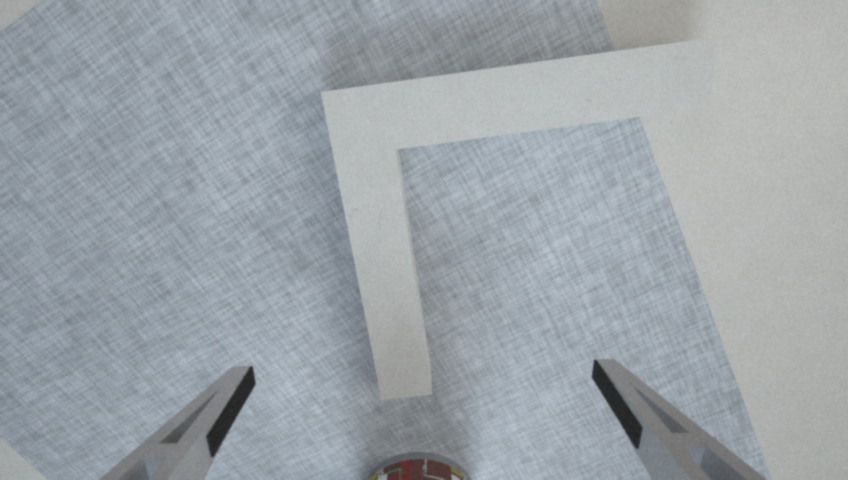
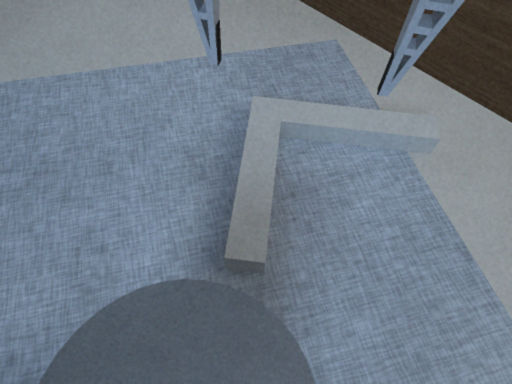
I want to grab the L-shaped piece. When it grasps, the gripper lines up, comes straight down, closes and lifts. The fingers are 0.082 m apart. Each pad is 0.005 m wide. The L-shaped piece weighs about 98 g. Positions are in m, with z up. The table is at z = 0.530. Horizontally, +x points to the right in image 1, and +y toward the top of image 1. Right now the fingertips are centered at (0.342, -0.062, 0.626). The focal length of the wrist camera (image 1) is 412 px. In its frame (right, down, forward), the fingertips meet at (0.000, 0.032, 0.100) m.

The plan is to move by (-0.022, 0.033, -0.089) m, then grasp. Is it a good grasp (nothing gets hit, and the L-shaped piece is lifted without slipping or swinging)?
Yes

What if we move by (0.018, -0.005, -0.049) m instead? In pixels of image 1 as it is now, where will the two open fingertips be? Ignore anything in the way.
(359, 300) and (587, 296)

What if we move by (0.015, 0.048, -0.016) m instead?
(315, 166) and (651, 160)
